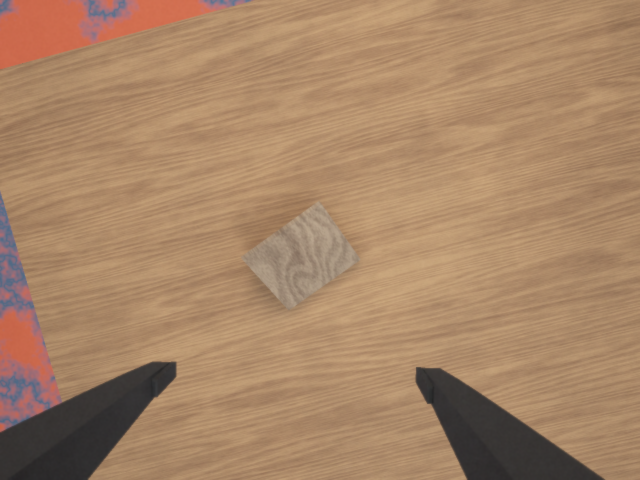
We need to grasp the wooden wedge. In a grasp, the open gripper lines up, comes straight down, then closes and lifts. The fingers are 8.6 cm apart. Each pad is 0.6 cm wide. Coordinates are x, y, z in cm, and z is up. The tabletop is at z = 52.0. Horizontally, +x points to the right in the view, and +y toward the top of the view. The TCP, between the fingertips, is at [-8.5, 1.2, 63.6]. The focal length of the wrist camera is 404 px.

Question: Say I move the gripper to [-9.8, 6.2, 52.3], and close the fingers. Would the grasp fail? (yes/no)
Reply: yes

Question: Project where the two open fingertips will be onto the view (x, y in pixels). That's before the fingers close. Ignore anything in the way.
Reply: [221, 225] and [357, 227]

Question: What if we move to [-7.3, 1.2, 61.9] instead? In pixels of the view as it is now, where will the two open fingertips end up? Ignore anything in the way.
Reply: [222, 353] and [437, 358]

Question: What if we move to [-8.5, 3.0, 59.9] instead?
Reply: [206, 300] and [397, 304]

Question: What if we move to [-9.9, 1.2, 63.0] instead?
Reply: [144, 362] and [373, 368]

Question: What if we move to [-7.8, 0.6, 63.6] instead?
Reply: [195, 385] and [434, 391]

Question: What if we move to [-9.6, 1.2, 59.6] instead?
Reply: [184, 336] and [371, 340]

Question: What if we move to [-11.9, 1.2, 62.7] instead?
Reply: [98, 360] and [322, 365]
